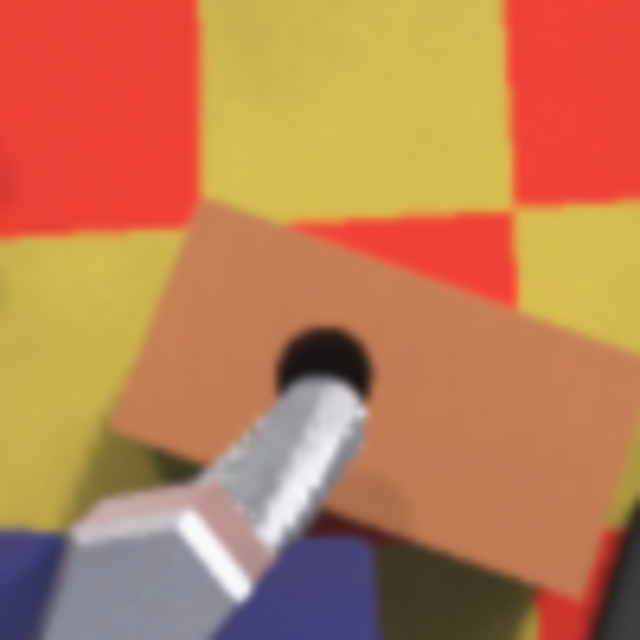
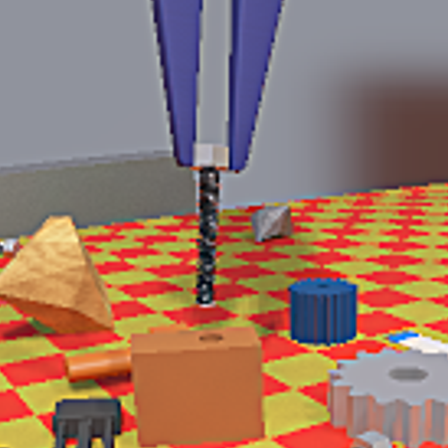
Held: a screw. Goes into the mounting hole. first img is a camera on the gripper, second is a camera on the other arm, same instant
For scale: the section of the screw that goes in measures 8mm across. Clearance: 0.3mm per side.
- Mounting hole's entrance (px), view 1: [323, 376]
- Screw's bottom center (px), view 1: [320, 426]
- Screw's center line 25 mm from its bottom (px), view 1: [253, 502]
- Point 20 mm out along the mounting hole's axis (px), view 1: [322, 367]
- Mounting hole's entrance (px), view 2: [211, 338]
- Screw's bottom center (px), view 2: [205, 305]
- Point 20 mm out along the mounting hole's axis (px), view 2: [208, 280]
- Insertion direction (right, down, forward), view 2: [0.03, 0.96, 0.27]
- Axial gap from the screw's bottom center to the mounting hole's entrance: 10.3 mm
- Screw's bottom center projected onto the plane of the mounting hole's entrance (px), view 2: [206, 334]
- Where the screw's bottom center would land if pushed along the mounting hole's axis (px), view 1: [320, 427]
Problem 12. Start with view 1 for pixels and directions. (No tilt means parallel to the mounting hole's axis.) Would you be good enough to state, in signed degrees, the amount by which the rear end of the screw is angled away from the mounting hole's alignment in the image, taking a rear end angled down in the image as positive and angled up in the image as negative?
+13°
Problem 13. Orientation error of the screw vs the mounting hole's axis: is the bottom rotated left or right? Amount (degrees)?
Right, 10 degrees
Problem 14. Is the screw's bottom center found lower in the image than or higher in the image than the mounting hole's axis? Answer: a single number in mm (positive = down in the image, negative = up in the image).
4.3
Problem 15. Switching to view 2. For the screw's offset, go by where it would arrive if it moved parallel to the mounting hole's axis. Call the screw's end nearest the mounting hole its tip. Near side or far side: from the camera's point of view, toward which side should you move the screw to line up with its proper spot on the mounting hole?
Near side
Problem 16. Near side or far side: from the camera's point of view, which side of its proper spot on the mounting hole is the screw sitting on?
Far side
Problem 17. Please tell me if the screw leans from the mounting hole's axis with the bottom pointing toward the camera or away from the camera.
Toward
